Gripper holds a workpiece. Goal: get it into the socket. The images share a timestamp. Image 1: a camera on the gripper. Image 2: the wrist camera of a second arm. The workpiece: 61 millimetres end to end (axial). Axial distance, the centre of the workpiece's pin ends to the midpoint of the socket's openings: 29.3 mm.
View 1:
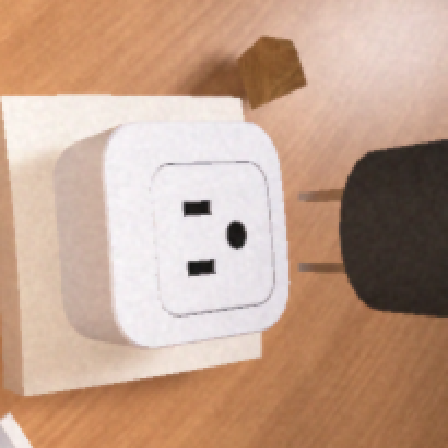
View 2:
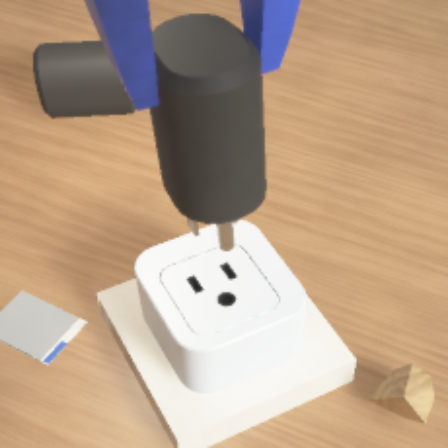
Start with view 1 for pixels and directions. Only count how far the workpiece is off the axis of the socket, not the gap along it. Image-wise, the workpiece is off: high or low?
Low

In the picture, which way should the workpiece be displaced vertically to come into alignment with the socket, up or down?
Up

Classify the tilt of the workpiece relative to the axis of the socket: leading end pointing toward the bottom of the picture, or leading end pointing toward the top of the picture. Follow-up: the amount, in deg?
up, 2°

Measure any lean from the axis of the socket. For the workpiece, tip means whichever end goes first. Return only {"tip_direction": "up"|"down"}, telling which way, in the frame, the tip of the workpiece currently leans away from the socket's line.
{"tip_direction": "up"}

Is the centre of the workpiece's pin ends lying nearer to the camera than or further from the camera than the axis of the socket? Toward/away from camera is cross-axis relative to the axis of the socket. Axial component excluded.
further

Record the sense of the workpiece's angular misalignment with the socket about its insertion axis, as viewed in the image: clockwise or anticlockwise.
clockwise

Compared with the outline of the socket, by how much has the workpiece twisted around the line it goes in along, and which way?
Clockwise, 4°.
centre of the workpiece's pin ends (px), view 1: (326,232)
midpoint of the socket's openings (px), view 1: (217,236)
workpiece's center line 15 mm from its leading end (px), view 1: (382,231)
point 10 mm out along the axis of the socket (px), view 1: (245,234)
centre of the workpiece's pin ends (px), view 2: (219,234)
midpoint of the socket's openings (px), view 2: (218,287)
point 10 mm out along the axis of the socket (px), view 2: (217,266)
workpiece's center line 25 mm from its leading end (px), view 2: (212,167)
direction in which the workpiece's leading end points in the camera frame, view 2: [0.04, 0.58, 0.82]
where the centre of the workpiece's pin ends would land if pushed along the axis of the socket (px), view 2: (223,299)
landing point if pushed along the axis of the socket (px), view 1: (235,239)

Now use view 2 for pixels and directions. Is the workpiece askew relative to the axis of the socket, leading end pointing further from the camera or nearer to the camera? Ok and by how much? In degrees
nearer, 1°

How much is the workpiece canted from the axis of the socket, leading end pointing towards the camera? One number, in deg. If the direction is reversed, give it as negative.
+1
